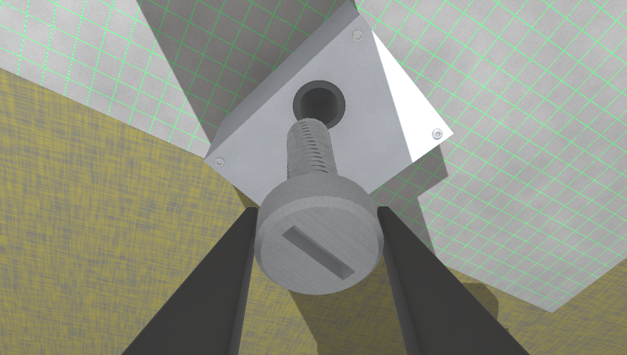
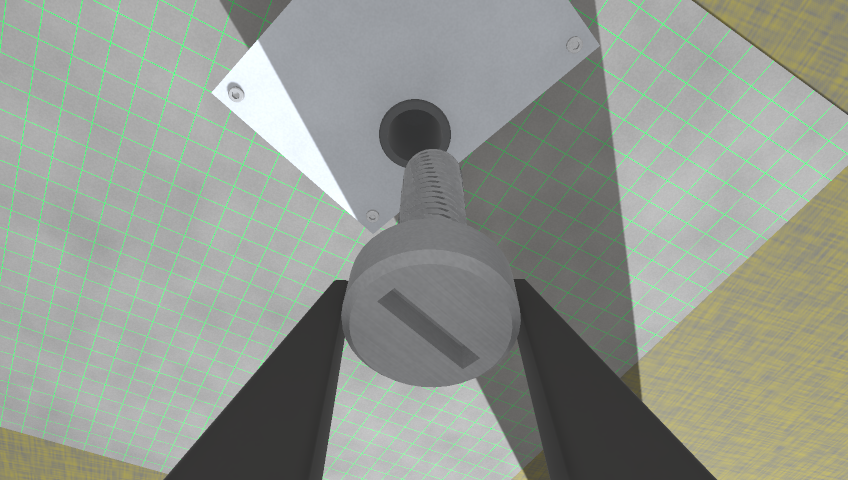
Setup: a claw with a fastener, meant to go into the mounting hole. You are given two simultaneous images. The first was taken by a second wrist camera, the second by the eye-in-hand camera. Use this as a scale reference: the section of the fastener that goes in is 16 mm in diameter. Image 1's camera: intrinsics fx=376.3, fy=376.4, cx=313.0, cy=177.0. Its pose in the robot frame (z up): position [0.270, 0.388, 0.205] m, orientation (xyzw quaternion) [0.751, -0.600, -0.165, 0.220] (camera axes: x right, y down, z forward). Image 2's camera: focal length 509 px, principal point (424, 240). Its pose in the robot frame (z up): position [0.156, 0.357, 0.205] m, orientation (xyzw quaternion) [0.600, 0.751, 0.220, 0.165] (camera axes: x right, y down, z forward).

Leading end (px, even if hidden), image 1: (308, 137)
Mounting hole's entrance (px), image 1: (319, 107)
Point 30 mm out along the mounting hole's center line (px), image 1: (321, 137)
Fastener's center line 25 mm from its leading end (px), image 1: (311, 171)
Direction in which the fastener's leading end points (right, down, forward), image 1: [-0.05, -0.53, 0.85]
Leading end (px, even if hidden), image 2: (433, 175)
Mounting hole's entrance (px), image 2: (415, 136)
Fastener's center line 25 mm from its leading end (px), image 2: (432, 221)
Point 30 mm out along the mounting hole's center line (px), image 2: (415, 175)
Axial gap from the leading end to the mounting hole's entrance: 29.6 mm
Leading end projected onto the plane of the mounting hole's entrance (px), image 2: (430, 136)
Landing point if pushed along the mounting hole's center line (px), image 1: (308, 107)
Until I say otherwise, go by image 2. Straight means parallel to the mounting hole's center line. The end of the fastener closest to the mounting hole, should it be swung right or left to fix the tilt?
It should be swung left.
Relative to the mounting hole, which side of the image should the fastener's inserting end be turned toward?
Left
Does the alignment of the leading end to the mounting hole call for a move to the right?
No
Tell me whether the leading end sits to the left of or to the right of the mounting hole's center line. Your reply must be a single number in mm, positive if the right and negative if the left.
4.8
